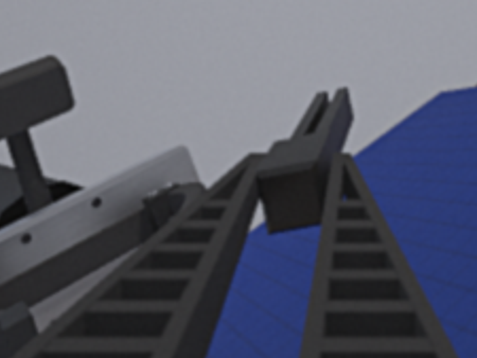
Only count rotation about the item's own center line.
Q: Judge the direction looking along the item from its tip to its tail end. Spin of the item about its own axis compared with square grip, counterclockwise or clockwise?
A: clockwise
